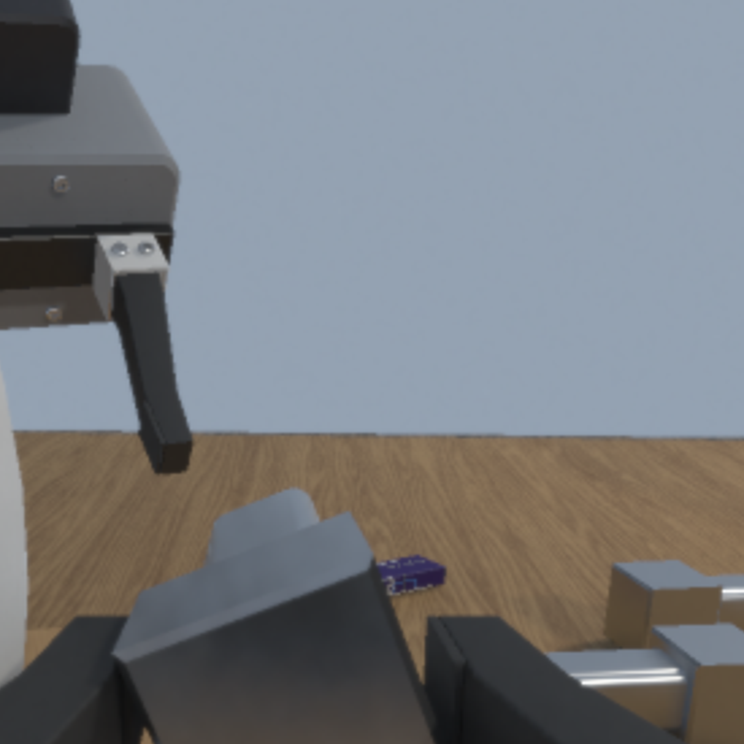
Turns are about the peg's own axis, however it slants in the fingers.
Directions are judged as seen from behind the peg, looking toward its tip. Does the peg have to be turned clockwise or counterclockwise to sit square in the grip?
clockwise
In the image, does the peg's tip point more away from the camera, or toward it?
away
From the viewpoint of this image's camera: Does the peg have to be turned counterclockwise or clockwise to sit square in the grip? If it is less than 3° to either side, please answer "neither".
clockwise
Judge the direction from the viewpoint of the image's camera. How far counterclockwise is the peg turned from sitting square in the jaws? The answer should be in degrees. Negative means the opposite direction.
22
